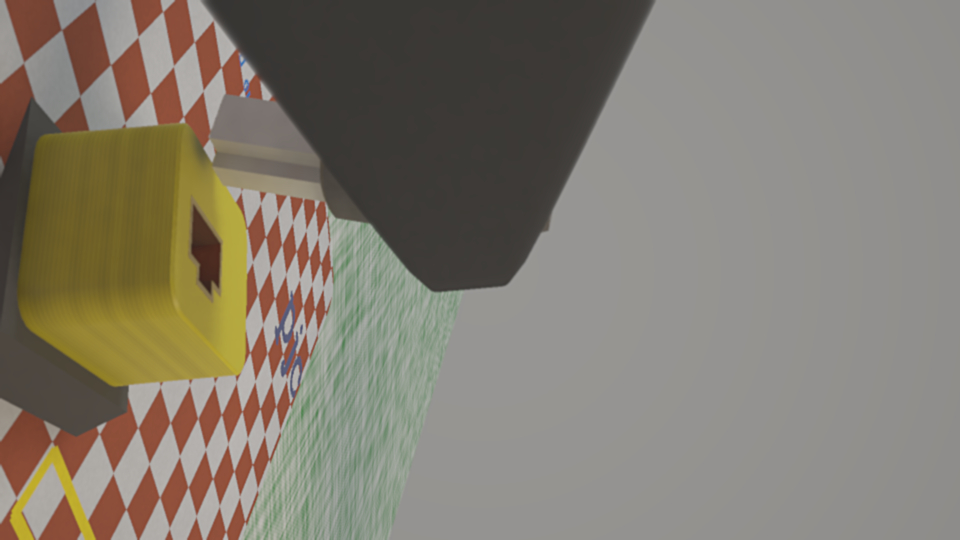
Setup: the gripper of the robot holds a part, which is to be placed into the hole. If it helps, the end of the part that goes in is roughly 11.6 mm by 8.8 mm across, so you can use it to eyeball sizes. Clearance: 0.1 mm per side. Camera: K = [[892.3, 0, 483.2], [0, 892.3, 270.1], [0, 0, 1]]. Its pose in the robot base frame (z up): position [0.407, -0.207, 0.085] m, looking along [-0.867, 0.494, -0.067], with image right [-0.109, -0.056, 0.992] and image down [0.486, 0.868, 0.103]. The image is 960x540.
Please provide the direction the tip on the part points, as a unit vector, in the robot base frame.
[-0.05, -0.04, -1.00]
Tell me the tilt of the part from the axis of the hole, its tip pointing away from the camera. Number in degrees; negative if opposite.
+7.9
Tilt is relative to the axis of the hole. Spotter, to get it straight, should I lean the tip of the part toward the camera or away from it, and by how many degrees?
Toward the camera, 7.9°
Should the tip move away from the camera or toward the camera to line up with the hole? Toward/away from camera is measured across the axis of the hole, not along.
toward
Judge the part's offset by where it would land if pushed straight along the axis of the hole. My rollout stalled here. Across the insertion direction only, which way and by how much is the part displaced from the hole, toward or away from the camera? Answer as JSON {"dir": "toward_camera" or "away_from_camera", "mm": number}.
{"dir": "away_from_camera", "mm": 3.9}
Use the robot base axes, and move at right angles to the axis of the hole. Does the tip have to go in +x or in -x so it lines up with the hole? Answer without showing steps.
+x
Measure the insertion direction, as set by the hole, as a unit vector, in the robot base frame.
[0.17, 0.13, -0.98]
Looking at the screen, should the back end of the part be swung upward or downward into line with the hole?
upward
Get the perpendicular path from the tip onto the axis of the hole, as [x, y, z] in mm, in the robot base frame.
[8.7, 10.9, 2.9]
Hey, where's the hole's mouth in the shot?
[206, 248]
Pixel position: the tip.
[228, 139]
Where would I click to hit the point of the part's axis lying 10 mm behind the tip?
[301, 151]
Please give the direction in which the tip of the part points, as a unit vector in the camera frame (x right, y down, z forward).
[-0.98, -0.16, 0.09]
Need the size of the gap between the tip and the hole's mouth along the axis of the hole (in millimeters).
3.4
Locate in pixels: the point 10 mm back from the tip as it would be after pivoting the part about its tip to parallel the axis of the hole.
[304, 133]
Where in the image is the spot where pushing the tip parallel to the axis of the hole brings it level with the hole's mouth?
[202, 142]
